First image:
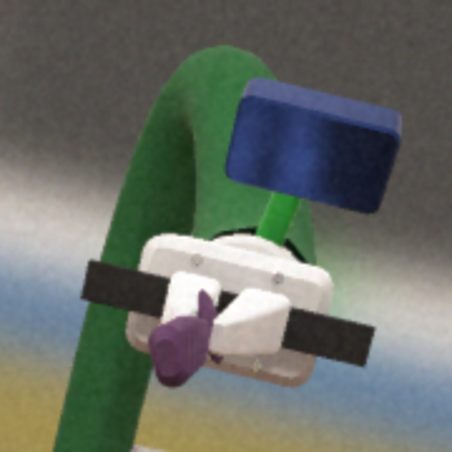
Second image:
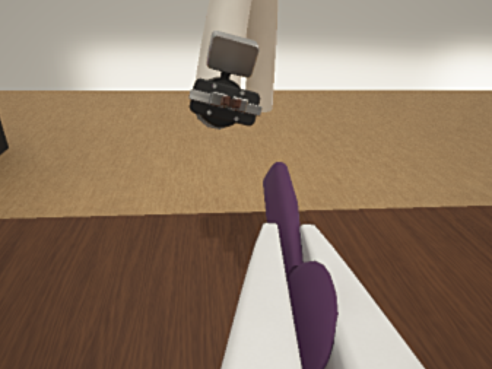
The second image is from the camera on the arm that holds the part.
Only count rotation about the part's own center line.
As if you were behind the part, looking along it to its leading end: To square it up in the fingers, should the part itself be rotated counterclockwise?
yes
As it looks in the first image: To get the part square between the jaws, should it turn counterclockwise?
no
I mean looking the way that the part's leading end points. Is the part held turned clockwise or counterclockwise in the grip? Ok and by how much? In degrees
27° clockwise
